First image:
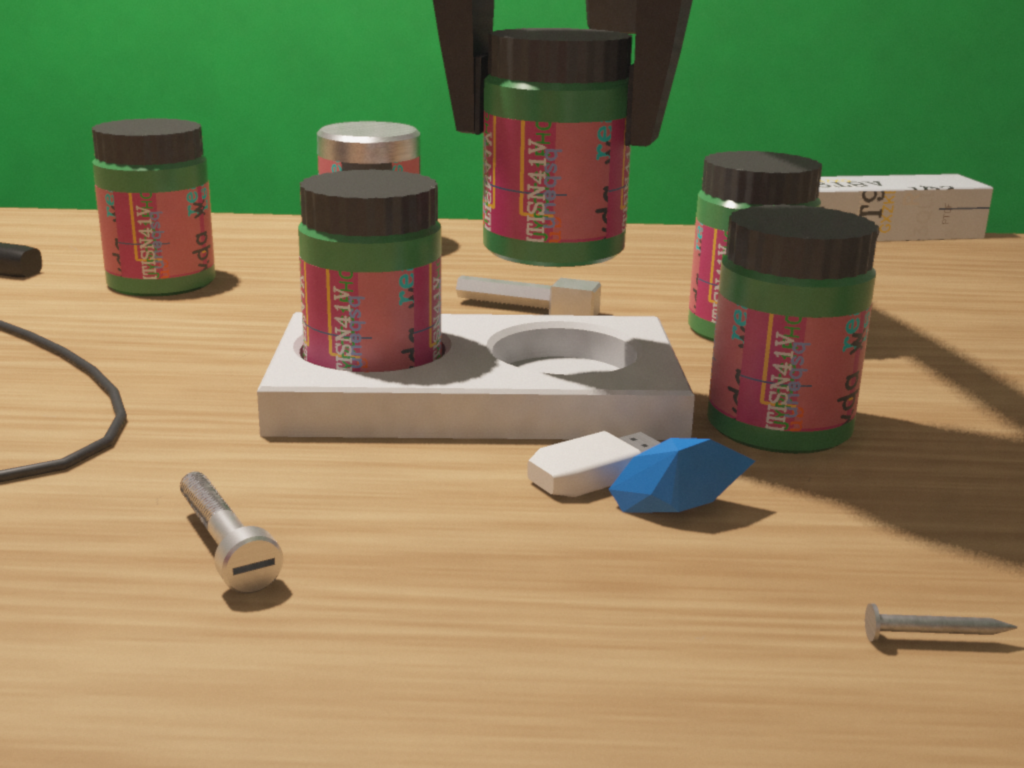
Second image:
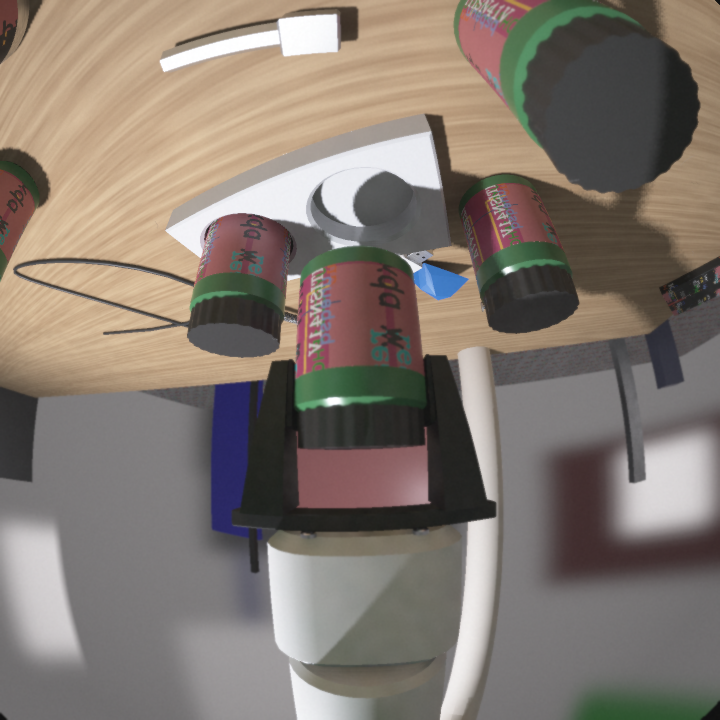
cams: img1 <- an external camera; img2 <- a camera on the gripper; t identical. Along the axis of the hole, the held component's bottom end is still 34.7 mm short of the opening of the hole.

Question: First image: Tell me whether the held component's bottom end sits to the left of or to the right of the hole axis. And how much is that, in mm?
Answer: Left, 5.0 mm

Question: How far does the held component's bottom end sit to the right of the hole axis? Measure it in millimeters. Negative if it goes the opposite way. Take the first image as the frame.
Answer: -5.0

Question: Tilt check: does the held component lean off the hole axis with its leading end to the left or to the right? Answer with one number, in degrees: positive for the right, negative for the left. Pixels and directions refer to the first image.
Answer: 0
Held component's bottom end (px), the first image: [553, 249]
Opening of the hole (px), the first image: [564, 346]
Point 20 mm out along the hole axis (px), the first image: [567, 290]
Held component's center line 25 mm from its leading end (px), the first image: [556, 173]
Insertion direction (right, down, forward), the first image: [-0.02, 0.93, 0.37]
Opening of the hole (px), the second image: [363, 211]
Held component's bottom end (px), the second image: [357, 277]
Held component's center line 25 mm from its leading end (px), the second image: [358, 332]
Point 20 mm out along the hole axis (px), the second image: [365, 244]
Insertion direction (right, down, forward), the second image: [-0.02, -0.94, 0.33]
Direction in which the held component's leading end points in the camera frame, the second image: [-0.02, -0.95, 0.32]
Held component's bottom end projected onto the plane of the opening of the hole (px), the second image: [354, 217]
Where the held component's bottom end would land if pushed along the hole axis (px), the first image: [550, 347]
